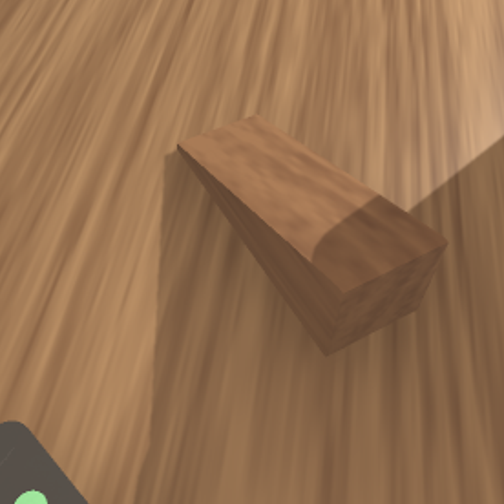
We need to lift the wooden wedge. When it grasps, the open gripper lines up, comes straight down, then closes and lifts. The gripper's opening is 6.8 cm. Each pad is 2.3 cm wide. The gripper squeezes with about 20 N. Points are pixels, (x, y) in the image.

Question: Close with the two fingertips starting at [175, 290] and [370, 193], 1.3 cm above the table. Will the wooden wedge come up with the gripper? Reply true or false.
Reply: true
